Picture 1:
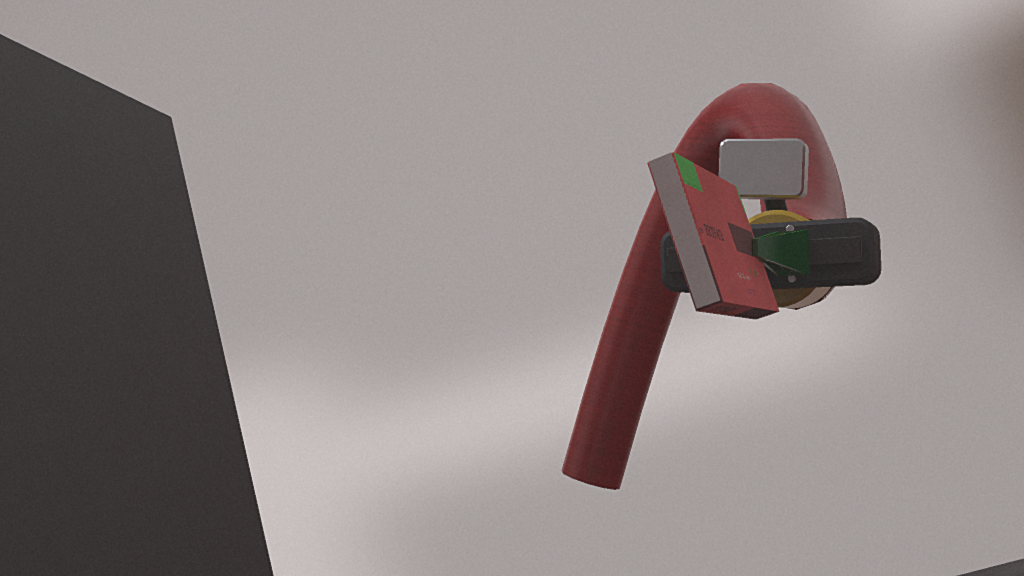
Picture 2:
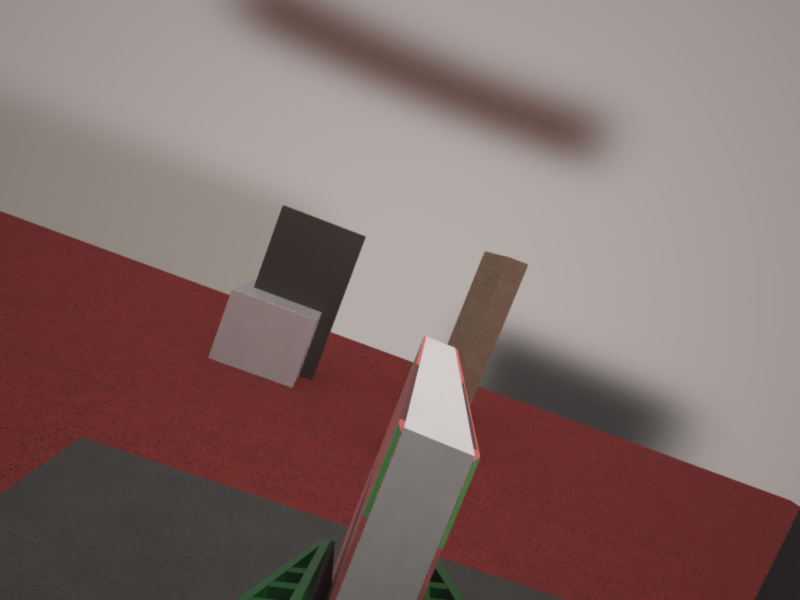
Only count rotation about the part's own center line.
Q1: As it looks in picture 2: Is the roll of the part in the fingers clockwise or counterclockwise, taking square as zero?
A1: Clockwise
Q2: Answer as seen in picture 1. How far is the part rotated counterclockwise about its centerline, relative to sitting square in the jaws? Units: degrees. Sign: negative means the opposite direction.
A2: +17
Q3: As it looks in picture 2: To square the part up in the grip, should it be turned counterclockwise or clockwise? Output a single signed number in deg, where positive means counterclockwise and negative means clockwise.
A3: +17
